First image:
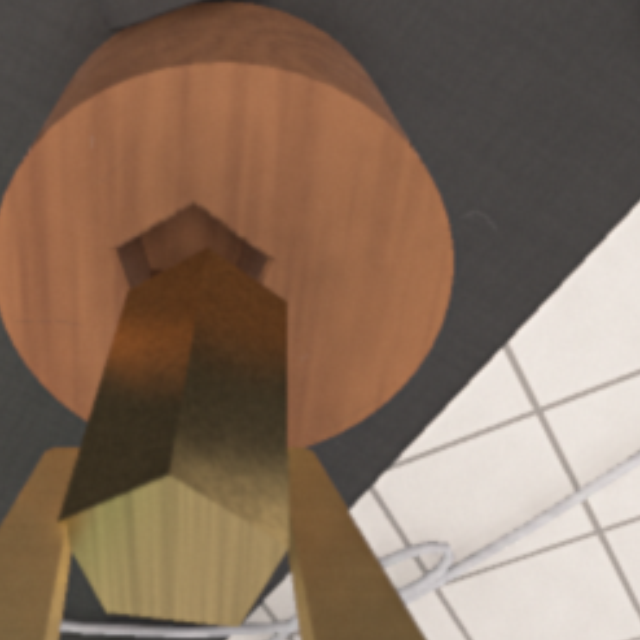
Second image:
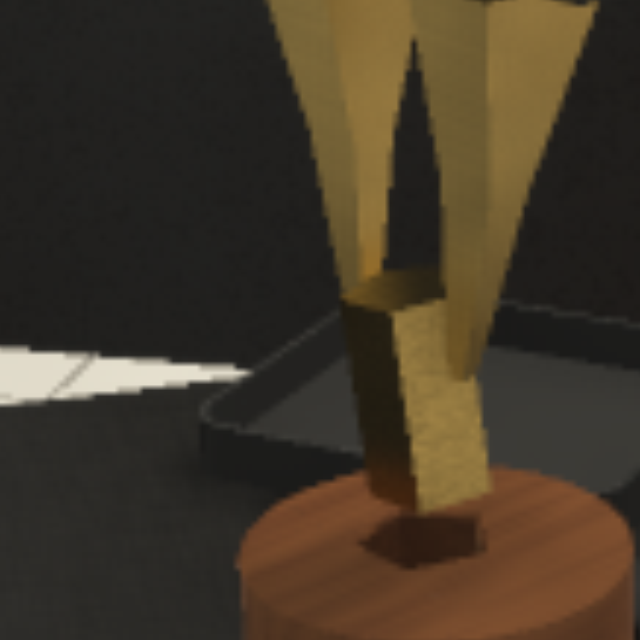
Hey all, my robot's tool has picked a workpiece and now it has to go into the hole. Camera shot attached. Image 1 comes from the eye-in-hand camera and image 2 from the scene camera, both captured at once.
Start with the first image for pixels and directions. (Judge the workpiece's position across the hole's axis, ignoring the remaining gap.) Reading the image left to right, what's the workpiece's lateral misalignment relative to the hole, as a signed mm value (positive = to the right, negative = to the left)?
+3.5 mm

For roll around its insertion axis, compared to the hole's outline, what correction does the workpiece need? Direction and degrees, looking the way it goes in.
Clockwise 2°

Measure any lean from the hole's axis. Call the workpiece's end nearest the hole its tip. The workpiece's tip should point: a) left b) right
a

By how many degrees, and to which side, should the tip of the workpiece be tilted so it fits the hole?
4° to the left

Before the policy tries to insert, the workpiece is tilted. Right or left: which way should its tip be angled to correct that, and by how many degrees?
Left, 4 degrees

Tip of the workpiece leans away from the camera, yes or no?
No

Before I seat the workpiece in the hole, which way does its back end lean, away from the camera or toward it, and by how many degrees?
Away from the camera, by 4 degrees.

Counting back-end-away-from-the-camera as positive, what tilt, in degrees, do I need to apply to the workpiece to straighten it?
-4 degrees
